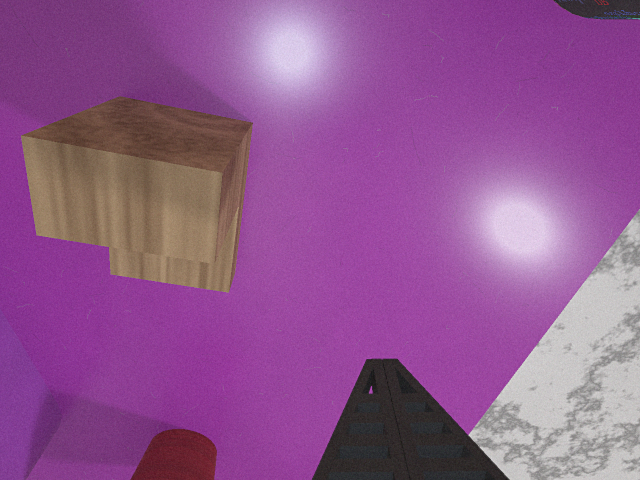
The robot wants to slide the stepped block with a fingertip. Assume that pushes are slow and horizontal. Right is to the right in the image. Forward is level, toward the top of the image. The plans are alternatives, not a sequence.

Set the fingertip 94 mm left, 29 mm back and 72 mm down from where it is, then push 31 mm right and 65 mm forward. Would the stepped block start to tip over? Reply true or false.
false

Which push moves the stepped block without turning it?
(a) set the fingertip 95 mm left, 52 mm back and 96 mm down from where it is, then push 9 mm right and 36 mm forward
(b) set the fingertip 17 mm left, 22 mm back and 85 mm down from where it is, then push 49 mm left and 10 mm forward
(a)

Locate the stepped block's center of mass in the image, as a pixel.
[166, 190]

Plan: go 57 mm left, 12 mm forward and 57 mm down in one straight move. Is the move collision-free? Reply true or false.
false

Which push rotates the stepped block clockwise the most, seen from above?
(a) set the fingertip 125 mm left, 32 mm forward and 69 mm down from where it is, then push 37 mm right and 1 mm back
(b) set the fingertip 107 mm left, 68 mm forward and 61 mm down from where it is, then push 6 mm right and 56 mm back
(a)
